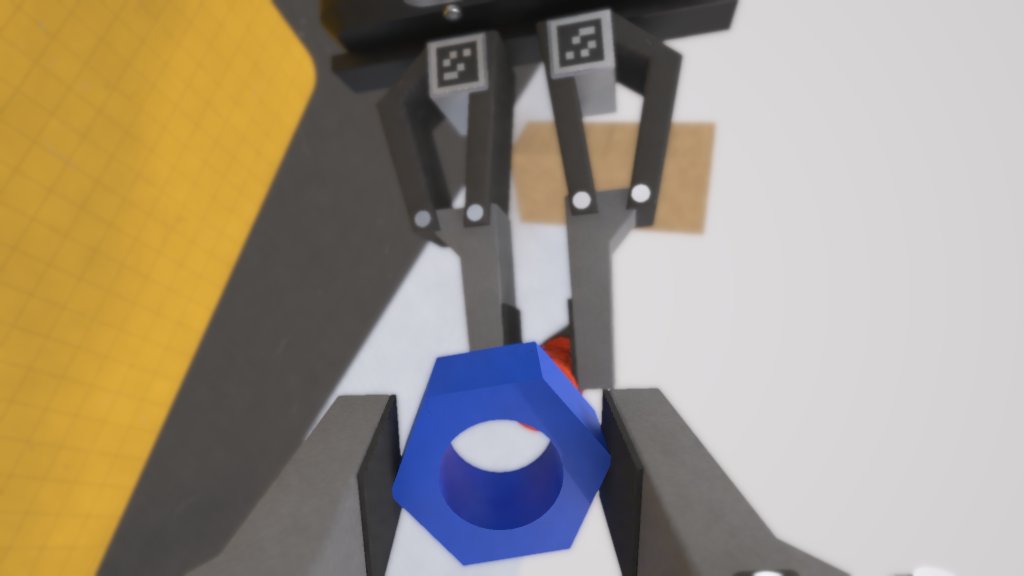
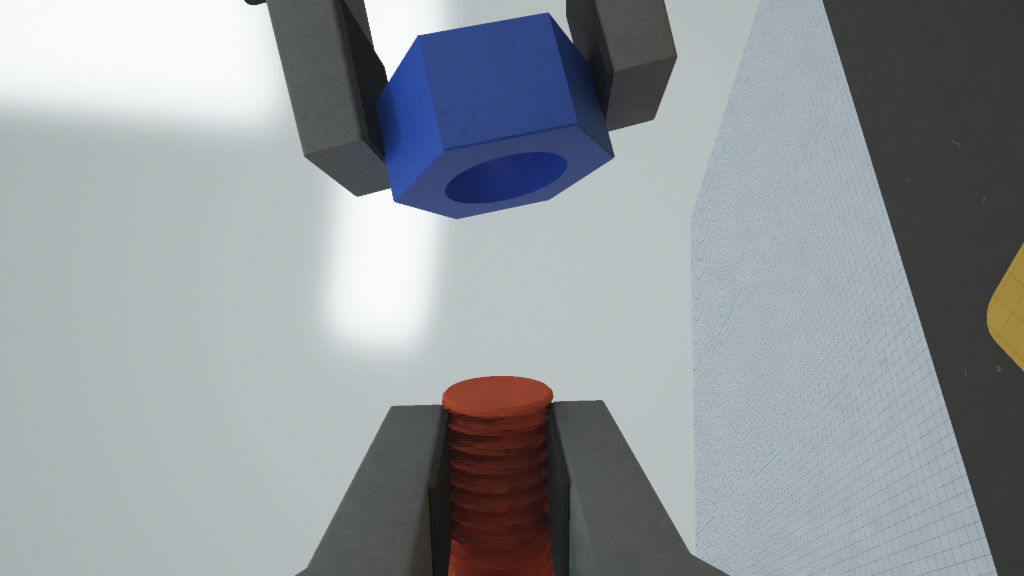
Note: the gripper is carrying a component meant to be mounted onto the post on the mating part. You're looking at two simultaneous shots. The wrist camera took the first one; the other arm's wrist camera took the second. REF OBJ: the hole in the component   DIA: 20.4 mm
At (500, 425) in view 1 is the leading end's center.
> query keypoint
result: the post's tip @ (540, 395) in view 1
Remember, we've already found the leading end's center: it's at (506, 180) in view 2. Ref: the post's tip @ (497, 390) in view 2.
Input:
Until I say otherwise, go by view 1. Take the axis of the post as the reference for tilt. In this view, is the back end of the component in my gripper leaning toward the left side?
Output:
No
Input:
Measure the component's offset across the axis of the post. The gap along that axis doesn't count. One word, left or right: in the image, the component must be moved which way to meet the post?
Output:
right
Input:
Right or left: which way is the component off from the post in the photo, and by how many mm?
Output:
Left, 2 mm
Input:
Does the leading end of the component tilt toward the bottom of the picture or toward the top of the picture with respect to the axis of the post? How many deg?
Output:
14.5° up
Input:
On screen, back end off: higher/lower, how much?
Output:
Lower, 14.5°
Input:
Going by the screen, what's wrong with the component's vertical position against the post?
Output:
It's high
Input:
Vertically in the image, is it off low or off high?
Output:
High
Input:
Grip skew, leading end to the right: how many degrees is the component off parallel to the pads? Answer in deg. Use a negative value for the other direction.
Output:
0.0
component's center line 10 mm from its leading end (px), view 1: (500, 453)
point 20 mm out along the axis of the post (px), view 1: (526, 413)
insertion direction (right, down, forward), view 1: [0.20, -0.01, 0.98]
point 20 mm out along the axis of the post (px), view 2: (495, 275)
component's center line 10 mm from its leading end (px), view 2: (493, 123)
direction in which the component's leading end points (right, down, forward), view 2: [0.23, 0.96, -0.14]
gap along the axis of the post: 36 mm
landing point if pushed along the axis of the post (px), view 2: (510, 392)
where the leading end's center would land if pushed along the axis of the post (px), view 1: (531, 390)
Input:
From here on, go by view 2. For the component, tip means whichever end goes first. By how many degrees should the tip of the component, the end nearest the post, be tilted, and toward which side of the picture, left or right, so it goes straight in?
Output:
11.9° to the left
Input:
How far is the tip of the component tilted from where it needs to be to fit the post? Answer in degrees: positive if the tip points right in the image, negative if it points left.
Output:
+11.9°
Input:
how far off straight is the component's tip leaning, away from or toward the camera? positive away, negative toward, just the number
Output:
-15.8°
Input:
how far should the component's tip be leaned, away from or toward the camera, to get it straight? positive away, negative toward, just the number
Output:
+15.8°
